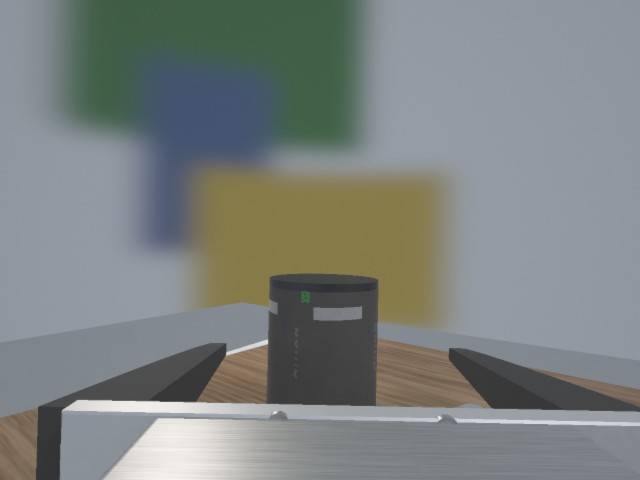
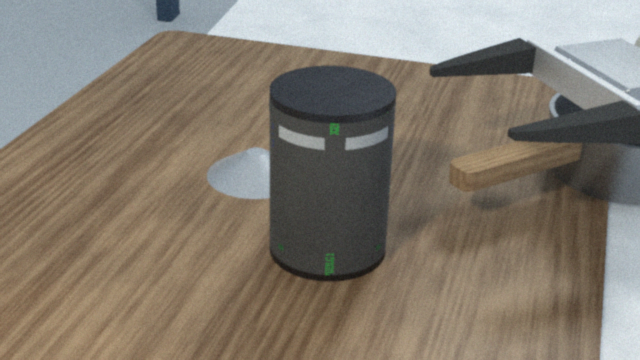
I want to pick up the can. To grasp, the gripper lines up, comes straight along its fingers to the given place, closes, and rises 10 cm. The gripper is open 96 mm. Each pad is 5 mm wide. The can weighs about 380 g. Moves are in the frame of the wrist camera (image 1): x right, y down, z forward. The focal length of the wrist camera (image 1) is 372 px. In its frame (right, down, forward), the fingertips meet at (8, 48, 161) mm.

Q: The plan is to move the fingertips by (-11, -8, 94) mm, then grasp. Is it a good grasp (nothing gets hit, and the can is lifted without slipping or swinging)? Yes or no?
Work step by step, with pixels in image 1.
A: Open fingertips: (244, 296) and (385, 300)
Their height above the table: 96 mm
Way in: clear.
The fingers overlap it by 37 mm from their tips.
Width at the pads: 73 mm
Once gripped, the pads press on it head-on.
Weight: about 380 g
Center of mass: (322, 358)
The pads can hold that.
Answer: Yes
